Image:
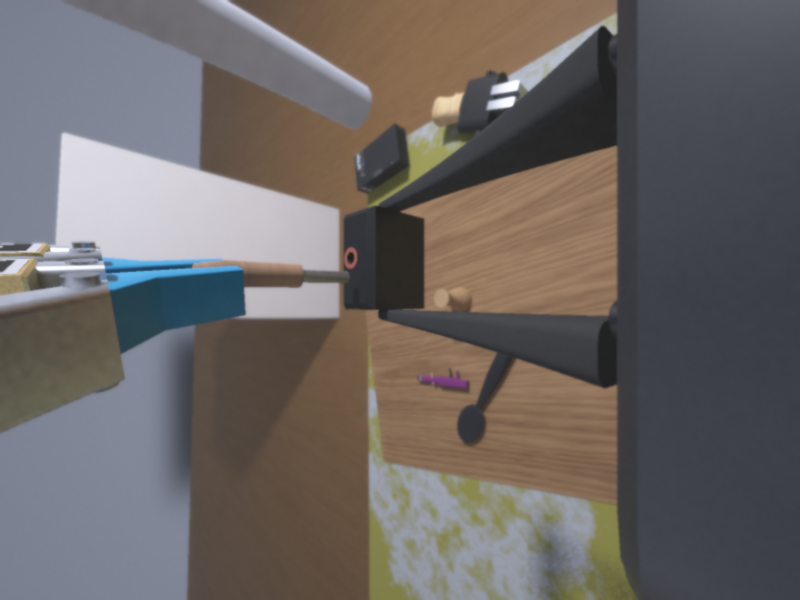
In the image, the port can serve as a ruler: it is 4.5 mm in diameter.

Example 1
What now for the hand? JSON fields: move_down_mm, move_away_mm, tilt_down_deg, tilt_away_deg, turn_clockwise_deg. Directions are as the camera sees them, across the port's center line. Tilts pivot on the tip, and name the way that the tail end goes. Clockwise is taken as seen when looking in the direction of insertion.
{"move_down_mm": -6.8, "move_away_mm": 4.4, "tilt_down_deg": -2, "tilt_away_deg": -2, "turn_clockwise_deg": 0}
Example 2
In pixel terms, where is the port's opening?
[350, 258]
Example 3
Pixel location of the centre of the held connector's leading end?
[347, 277]
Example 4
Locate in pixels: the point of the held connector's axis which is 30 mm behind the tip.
[258, 274]
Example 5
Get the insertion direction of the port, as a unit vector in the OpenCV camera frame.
[0.73, 0.00, 0.68]
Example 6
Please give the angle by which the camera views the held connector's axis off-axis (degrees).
56°
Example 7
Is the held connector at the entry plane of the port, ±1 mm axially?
No
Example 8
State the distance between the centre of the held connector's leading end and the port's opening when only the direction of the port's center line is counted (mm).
4 mm
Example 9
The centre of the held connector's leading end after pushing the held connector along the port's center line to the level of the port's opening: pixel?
[356, 278]
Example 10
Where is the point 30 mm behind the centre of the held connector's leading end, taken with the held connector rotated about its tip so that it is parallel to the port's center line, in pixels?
[259, 272]
